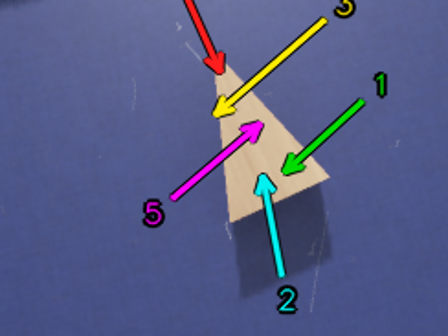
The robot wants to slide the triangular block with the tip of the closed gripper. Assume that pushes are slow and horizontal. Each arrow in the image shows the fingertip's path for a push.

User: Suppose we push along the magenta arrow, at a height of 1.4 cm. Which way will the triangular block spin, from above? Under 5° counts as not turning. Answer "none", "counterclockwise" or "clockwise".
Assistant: clockwise
